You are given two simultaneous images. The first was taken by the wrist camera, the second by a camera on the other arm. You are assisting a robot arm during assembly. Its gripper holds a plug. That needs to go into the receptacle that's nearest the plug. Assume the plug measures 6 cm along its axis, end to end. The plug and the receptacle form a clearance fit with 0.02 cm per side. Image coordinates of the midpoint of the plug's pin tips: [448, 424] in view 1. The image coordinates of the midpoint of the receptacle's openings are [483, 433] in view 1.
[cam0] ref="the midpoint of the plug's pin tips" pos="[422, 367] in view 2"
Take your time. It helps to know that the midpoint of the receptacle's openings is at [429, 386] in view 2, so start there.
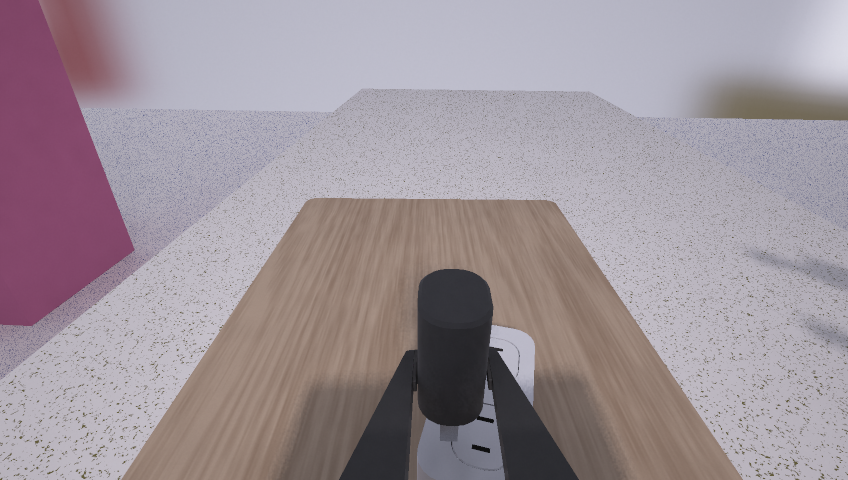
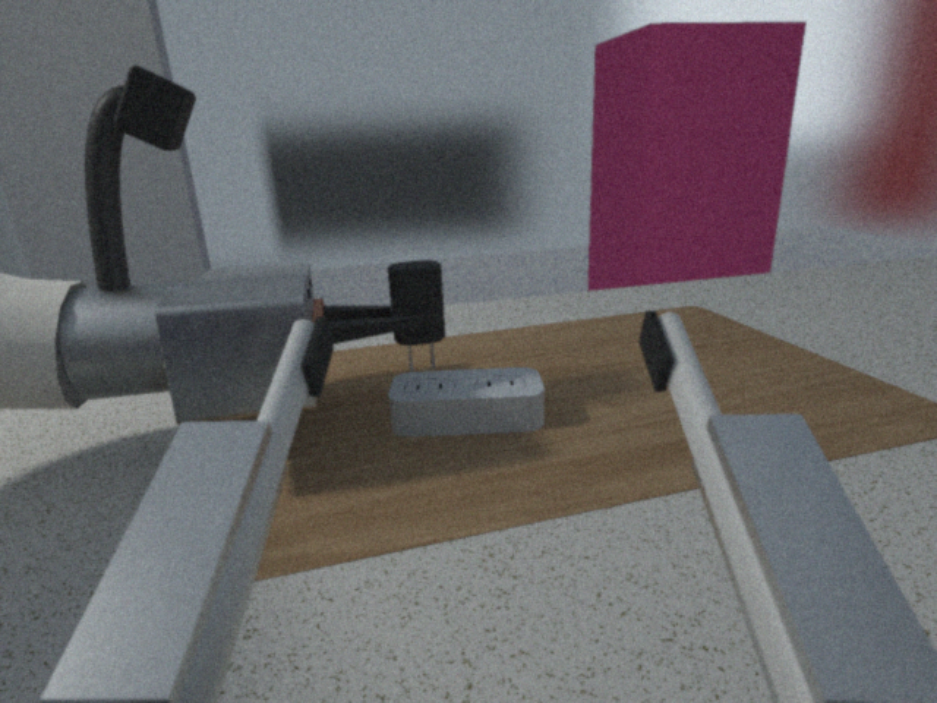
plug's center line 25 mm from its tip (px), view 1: [450, 376]
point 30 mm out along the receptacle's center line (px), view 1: [489, 377]
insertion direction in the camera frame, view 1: [0.00, 0.88, 0.47]
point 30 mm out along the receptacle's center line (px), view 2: [425, 336]
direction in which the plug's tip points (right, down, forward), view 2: [0.04, 0.94, 0.35]
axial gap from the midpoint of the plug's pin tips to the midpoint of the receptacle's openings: 6.3 mm
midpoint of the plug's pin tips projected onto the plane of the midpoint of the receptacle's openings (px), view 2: [423, 377]
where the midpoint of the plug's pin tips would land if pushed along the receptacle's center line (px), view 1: [447, 435]

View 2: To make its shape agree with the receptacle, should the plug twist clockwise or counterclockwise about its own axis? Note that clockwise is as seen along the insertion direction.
clockwise

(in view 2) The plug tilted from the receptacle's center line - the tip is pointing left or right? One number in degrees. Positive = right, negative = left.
0

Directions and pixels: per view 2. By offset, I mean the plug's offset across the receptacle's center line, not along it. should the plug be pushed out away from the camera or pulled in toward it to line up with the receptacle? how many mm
pulled in toward the camera, 13.4 mm

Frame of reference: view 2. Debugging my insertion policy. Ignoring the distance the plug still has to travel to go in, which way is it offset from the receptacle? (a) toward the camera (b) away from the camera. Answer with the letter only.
b

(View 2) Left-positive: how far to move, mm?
-3.2 mm

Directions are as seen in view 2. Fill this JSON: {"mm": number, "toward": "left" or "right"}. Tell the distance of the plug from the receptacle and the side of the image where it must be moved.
{"mm": 3.2, "toward": "right"}
